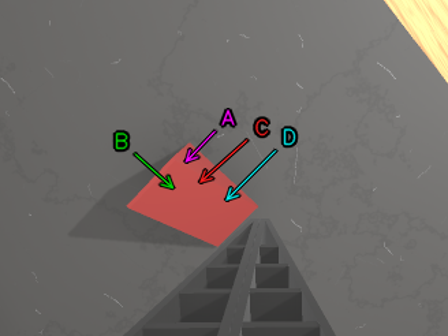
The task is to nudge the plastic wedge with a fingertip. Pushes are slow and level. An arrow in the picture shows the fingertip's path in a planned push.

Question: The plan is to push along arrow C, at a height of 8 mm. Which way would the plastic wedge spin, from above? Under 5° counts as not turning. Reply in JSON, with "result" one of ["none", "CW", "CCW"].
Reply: {"result": "none"}
